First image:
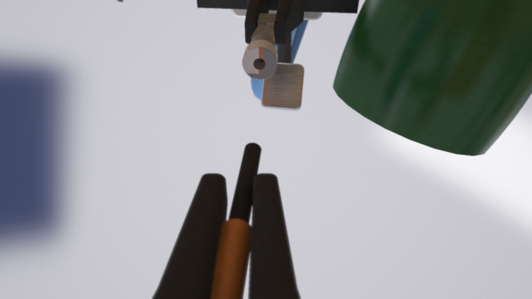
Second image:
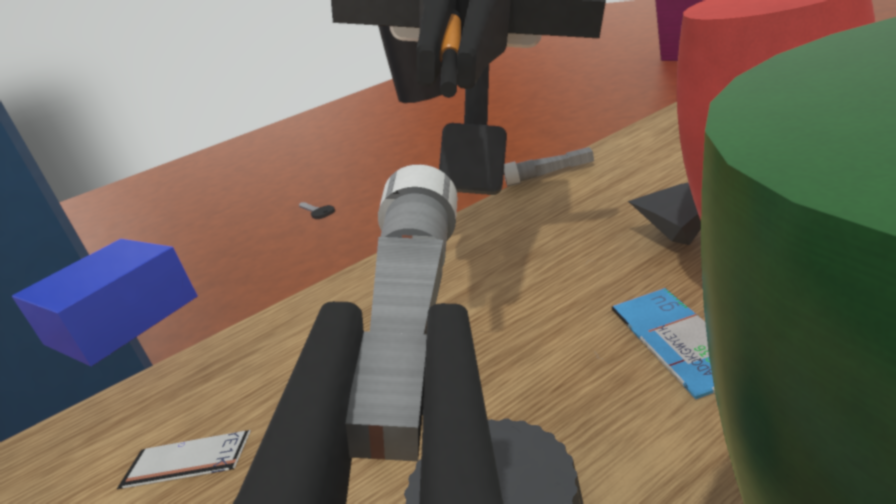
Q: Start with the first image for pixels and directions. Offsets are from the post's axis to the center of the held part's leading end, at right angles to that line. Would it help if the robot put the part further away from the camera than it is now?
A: No
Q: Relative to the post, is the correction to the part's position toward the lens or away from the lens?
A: Toward the lens
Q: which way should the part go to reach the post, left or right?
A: right
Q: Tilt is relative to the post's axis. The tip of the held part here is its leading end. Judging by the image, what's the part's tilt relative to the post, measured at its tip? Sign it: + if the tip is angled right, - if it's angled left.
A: 2°
